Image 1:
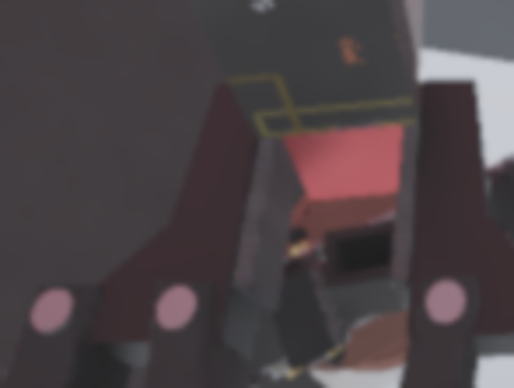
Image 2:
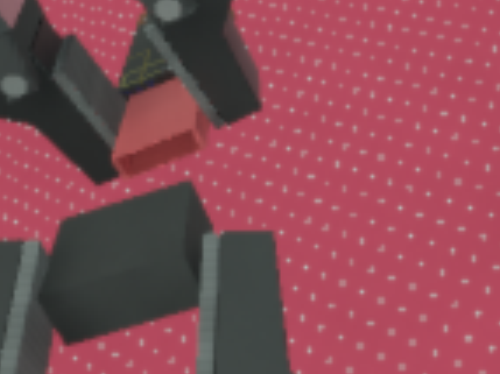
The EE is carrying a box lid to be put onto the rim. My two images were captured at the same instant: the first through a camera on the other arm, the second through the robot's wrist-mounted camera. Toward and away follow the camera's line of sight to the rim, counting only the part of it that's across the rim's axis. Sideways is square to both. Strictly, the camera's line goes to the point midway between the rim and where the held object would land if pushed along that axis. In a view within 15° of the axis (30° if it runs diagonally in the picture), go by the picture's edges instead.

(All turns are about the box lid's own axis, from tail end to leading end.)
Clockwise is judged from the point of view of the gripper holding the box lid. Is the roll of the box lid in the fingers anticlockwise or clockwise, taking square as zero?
anticlockwise
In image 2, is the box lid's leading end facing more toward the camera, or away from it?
away
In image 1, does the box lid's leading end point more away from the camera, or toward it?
toward
